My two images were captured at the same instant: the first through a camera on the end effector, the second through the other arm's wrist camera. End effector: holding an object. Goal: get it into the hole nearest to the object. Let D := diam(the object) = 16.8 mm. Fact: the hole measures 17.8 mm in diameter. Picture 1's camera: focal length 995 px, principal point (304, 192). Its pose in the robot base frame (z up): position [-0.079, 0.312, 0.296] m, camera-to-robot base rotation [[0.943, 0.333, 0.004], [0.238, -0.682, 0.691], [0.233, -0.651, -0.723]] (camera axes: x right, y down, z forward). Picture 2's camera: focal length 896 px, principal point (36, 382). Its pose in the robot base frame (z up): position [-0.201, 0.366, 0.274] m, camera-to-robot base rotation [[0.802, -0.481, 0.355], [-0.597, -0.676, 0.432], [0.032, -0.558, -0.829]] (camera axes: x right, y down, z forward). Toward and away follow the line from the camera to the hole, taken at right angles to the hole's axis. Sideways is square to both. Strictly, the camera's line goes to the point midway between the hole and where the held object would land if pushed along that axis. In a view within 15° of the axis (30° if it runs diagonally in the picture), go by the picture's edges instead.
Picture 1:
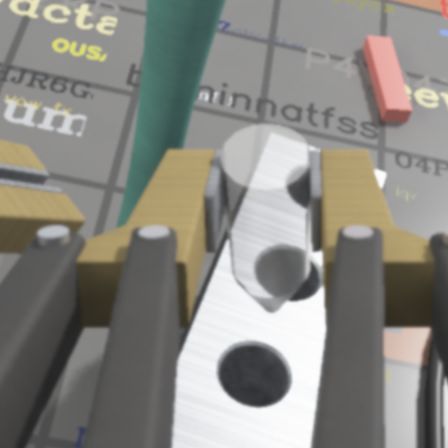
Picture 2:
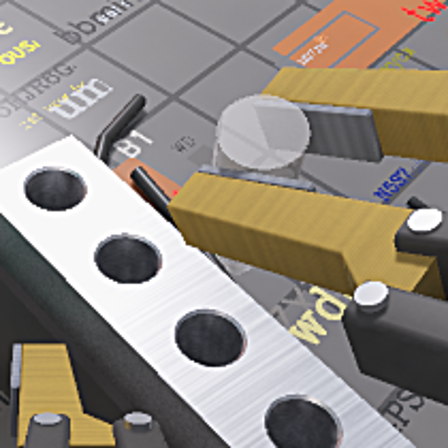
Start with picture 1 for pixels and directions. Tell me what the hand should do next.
Swing the object's back end 13° right and 4° to the far side, pivoting on its lower end. Move the object 1.7 mm right and 2.1 mm to the far side. Then push it straight in.

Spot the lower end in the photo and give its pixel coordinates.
(272, 305)

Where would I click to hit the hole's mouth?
(254, 373)

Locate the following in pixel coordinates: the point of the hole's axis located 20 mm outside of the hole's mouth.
(271, 328)

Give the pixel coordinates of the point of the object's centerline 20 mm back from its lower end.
(269, 251)

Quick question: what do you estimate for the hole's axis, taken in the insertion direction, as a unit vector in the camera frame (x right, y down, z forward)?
[-0.23, 0.65, 0.72]

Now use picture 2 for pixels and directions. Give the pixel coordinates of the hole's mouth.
(210, 337)

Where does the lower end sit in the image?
(236, 266)

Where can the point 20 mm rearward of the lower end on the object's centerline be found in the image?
(245, 219)

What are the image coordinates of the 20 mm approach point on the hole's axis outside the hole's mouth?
(226, 288)

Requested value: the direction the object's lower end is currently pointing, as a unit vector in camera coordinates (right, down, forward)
[0.11, 0.39, 0.92]

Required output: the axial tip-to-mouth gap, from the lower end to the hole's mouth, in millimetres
31.2

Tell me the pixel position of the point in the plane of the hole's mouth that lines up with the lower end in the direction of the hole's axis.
(210, 345)

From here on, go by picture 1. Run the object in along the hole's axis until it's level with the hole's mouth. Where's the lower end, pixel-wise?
(245, 377)

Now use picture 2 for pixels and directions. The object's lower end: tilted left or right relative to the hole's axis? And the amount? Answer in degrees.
4° right
